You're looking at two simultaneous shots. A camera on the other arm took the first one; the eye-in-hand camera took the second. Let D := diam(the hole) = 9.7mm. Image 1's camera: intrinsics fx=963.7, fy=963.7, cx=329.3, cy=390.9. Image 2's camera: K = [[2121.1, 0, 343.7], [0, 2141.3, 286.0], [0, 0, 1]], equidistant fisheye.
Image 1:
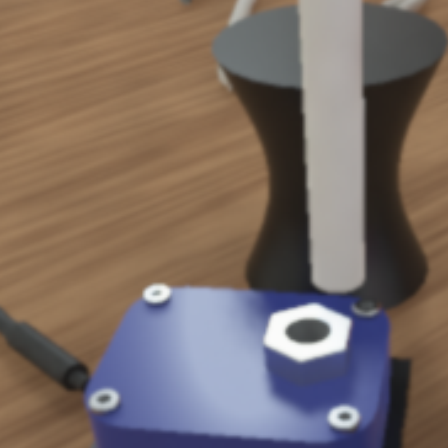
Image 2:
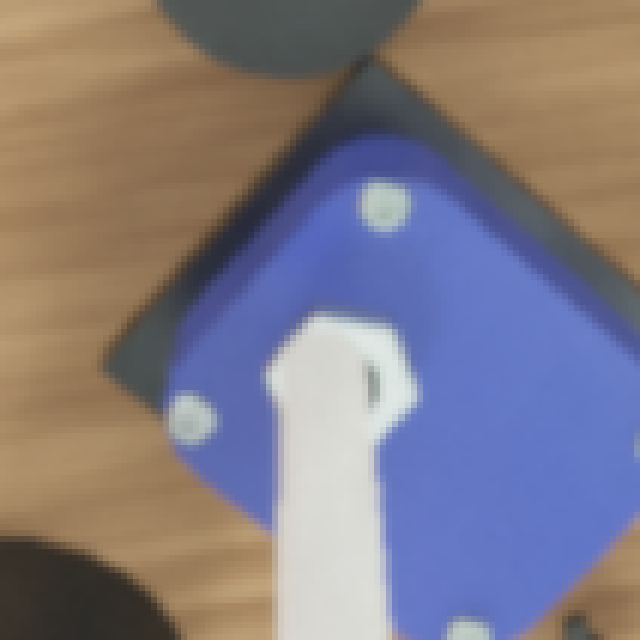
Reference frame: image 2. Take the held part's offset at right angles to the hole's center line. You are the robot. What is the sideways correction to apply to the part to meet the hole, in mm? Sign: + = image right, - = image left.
+2 mm
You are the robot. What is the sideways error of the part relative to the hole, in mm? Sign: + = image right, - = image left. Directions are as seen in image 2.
-2 mm
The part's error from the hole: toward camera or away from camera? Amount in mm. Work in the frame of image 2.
Toward camera, 8 mm.
